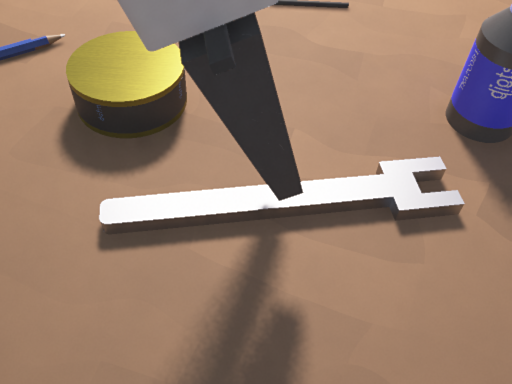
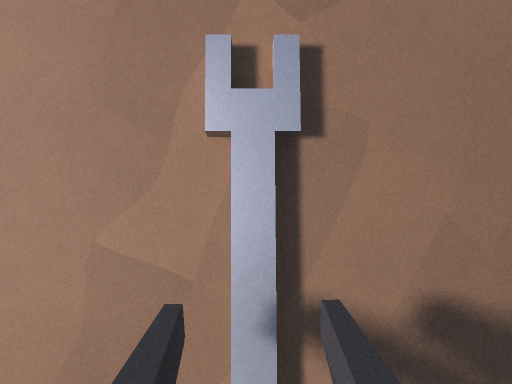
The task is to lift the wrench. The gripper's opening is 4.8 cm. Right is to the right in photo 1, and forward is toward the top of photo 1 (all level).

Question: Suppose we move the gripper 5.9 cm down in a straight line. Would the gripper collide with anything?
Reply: Yes.
